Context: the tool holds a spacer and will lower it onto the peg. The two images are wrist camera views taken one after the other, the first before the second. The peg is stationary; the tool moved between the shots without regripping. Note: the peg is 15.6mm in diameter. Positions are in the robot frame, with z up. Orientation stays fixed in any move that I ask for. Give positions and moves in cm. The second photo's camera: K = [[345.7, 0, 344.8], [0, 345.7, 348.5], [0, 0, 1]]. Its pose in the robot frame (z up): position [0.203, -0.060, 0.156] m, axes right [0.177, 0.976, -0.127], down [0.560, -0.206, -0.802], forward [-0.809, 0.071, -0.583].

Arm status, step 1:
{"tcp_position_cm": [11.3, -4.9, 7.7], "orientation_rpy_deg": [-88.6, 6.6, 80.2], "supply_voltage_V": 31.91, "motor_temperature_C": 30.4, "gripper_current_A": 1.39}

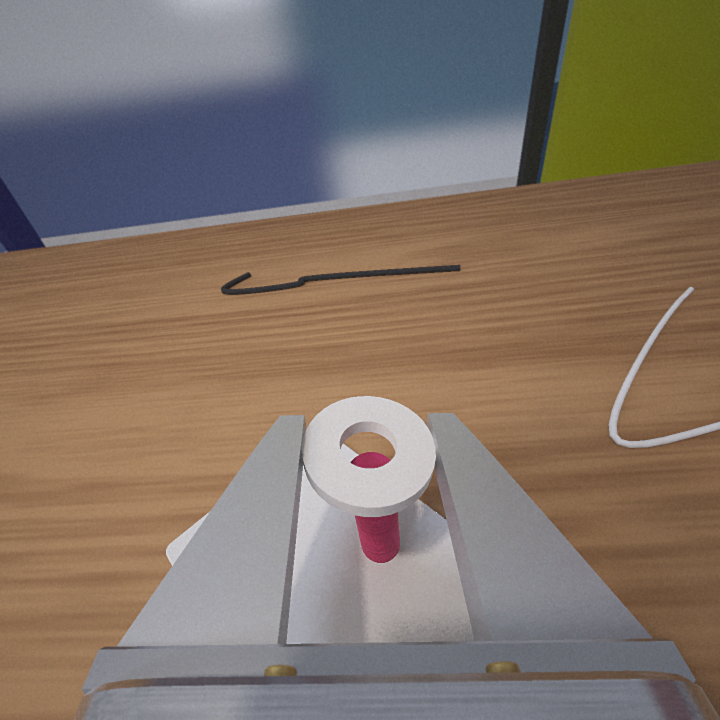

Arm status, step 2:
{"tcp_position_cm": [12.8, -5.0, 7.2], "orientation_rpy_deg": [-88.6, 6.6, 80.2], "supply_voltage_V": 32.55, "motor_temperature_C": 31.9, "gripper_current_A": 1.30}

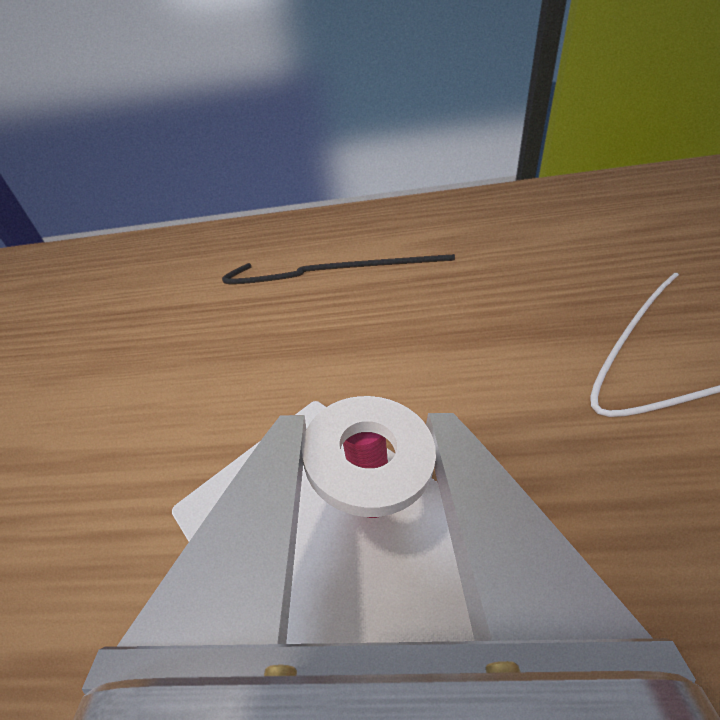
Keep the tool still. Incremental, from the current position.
[0.0, 0.0, 0.0]

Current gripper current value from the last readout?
1.30 A

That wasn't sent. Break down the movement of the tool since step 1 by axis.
[1.5, -0.1, -0.5]
